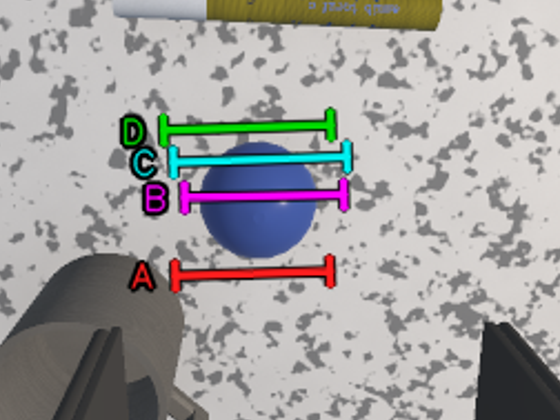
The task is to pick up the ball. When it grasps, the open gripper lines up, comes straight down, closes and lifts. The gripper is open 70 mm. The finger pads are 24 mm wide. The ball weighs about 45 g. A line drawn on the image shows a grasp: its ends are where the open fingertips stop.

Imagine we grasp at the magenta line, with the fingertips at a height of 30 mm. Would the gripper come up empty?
No.
